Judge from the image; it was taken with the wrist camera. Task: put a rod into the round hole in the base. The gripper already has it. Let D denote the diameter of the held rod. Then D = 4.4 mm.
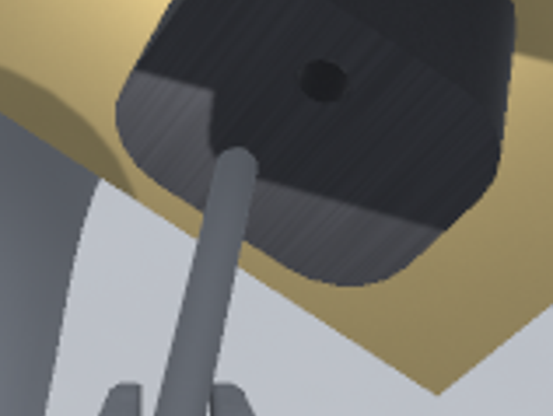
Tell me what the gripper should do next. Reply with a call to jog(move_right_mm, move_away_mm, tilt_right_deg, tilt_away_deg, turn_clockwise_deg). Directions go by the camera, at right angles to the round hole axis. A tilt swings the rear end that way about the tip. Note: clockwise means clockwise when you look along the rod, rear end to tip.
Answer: jog(5.7, -11.4, -6, 1, 0)
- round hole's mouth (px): (322, 84)
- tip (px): (240, 150)
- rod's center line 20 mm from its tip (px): (211, 276)
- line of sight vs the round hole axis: 36°
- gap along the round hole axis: 1 mm
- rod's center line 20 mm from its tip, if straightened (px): (191, 273)
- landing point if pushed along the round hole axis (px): (243, 144)
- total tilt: 6°
